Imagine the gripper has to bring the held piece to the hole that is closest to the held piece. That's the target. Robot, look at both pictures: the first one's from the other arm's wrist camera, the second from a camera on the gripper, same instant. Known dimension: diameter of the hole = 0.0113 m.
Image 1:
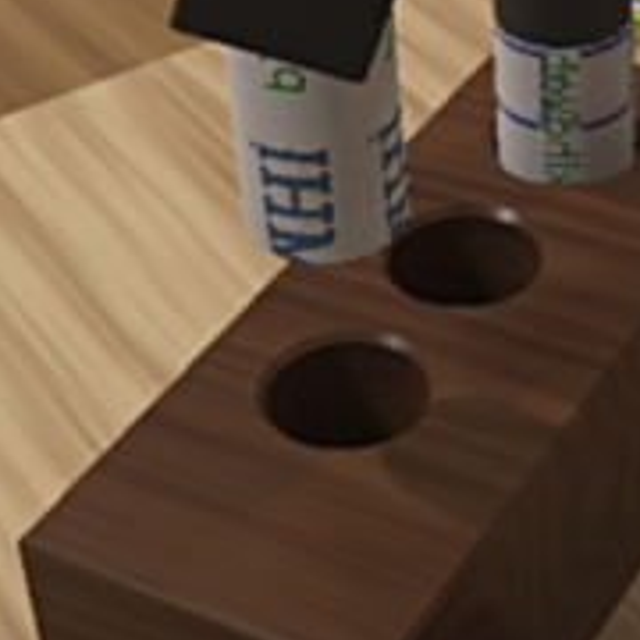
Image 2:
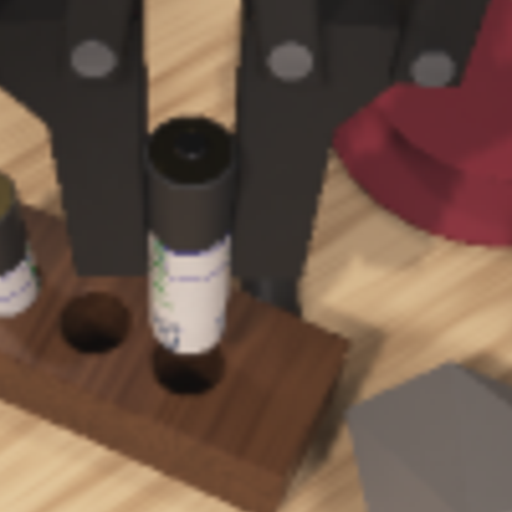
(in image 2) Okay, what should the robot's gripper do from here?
It's lined up and straight, so guide it straight in.
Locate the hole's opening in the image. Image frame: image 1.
x=347, y=388
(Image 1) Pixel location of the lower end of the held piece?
x=327, y=218
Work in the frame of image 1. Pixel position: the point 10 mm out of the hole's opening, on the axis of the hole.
x=336, y=270
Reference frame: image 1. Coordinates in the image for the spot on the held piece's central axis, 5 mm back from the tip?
x=320, y=154
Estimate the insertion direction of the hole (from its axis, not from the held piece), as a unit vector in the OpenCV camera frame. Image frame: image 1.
[0.07, 0.82, 0.56]
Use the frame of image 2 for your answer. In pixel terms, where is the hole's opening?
x=188, y=361
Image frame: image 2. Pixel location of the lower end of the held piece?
x=188, y=322
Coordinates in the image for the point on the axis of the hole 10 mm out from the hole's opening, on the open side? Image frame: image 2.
x=188, y=333
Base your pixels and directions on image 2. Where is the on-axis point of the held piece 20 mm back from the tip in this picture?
x=189, y=254
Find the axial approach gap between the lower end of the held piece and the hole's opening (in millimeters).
14.1
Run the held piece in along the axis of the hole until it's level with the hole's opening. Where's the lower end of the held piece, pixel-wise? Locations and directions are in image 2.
x=187, y=362
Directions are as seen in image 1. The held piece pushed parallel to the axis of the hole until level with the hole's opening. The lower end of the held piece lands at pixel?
x=344, y=386
